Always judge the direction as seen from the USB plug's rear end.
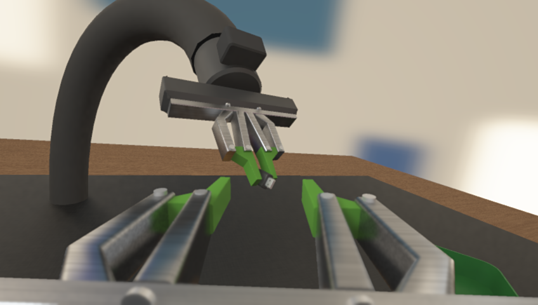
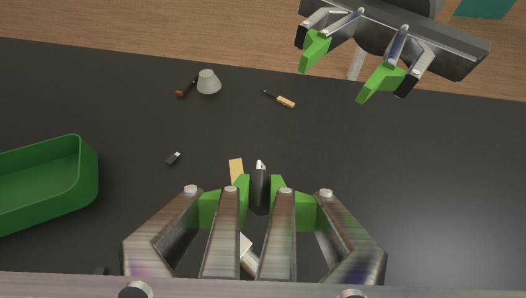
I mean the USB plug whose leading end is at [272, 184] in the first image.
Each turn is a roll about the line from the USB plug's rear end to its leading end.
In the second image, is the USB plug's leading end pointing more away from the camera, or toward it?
away
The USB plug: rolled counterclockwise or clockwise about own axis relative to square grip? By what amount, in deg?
counterclockwise, 24°
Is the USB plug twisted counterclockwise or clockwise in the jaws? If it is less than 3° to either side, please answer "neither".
counterclockwise
